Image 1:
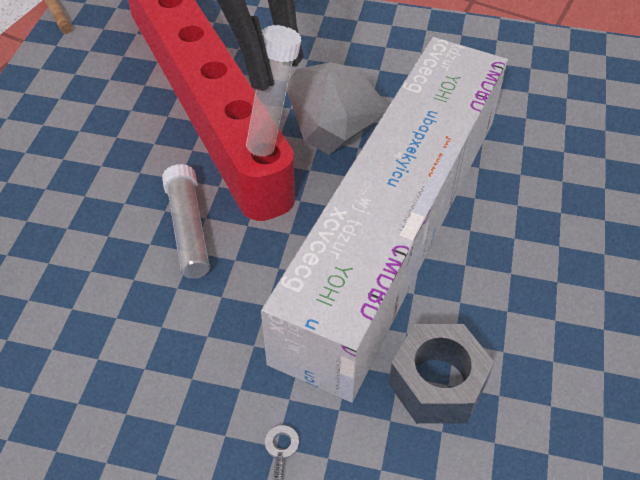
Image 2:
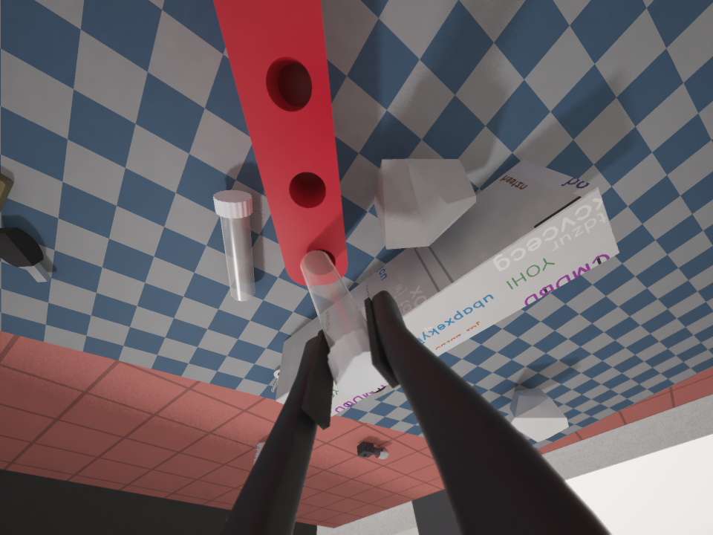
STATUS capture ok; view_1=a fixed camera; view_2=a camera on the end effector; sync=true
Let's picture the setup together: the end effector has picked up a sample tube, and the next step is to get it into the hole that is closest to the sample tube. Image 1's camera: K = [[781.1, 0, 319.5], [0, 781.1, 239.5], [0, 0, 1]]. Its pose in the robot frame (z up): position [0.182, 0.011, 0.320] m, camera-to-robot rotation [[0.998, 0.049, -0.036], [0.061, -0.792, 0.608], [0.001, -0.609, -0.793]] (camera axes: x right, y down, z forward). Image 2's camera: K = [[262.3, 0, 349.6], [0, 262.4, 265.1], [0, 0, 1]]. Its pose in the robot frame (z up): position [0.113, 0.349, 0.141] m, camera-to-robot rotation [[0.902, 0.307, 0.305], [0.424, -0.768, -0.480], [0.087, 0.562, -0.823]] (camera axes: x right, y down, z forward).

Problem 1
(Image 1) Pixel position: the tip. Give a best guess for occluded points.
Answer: x=259, y=148
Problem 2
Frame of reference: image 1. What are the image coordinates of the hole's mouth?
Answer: x=265, y=153
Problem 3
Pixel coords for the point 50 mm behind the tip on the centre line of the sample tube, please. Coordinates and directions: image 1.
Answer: x=276, y=62
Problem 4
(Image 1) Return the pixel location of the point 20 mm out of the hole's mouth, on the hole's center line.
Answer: x=263, y=124
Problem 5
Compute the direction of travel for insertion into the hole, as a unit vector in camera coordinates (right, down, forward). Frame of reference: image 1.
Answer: [0.00, 0.61, 0.79]
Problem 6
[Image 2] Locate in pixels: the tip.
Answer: x=315, y=262
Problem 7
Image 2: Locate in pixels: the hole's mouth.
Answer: x=320, y=262
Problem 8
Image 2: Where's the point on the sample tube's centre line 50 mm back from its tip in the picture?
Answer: x=349, y=337
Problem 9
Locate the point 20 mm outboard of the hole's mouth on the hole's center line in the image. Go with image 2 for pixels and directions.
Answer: x=320, y=288
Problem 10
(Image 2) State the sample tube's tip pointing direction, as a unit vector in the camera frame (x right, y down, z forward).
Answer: [-0.33, -0.48, 0.81]
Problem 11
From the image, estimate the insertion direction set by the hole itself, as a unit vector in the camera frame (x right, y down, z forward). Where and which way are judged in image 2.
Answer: [-0.09, -0.56, 0.82]
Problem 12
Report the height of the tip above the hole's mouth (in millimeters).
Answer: 2.7 mm
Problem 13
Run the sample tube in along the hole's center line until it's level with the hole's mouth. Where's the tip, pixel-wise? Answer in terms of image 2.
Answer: x=315, y=259
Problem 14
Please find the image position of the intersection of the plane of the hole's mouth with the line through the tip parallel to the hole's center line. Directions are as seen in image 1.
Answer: x=260, y=152
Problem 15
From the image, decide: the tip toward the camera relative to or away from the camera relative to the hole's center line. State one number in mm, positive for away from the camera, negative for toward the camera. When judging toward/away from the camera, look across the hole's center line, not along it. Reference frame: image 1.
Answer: 1.1
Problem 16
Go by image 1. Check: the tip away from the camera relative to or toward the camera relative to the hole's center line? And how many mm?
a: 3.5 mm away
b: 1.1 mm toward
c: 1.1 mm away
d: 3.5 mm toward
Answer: c
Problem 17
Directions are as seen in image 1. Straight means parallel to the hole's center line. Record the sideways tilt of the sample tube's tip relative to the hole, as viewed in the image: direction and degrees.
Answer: Left, 13°
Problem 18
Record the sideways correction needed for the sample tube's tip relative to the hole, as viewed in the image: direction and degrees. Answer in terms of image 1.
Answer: Right, 13°
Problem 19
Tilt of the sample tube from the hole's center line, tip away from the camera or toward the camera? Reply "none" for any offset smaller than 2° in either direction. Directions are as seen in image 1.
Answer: toward
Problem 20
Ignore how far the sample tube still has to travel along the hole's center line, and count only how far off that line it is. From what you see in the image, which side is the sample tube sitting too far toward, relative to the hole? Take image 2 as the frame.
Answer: The left
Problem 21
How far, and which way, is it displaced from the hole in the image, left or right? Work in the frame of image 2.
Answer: 2.5 mm left
